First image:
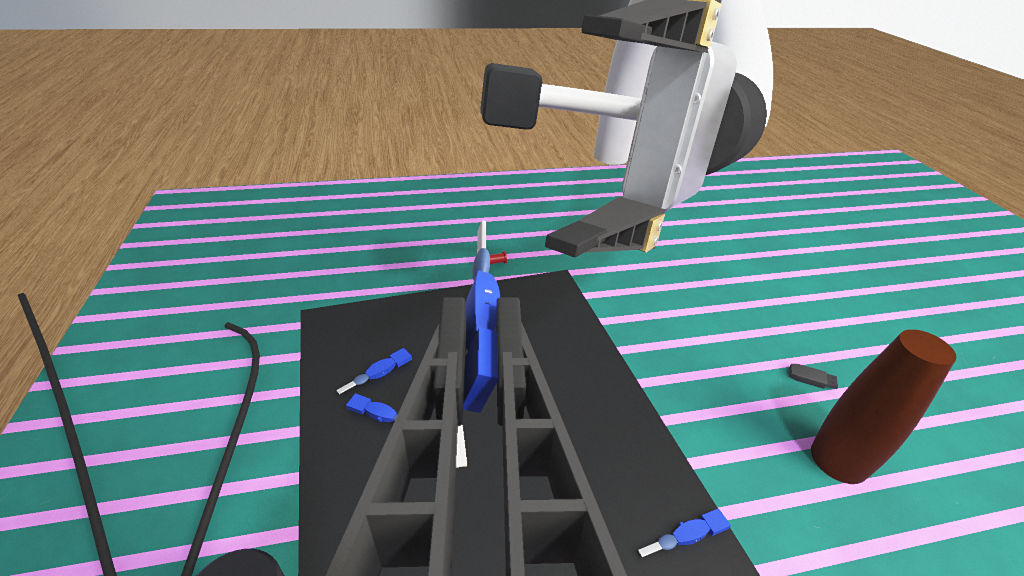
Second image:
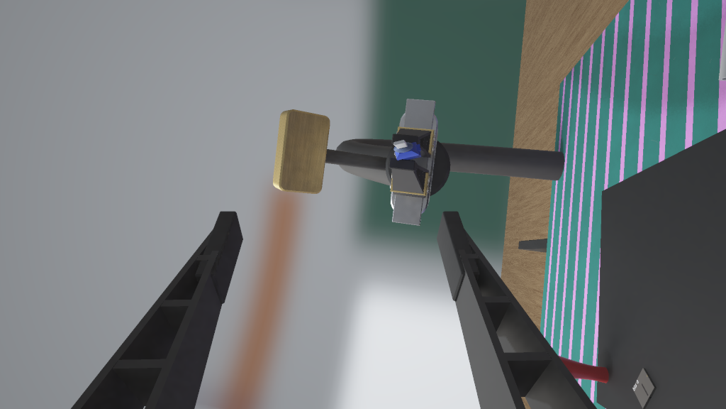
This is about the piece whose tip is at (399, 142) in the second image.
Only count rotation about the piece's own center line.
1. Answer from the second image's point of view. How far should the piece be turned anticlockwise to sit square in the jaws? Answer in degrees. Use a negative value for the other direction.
-18.8
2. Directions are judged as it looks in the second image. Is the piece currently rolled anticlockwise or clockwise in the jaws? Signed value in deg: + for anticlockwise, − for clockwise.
18.8
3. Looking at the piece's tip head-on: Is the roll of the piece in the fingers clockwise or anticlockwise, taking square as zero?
Anticlockwise
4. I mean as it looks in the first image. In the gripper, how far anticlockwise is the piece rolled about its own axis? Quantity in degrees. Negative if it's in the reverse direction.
-18.8
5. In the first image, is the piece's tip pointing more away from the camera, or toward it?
Away
